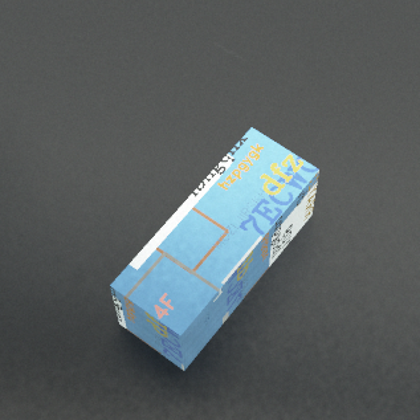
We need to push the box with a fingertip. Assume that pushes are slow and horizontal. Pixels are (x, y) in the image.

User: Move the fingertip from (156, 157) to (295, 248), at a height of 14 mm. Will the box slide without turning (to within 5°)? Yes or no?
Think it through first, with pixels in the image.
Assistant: In the image, it goes mostly right.
The center of mass is at (218, 247).
The push's line passes above the center of mass.
Pushing right, above the center of mass, turns it clockwise.
Answer: No
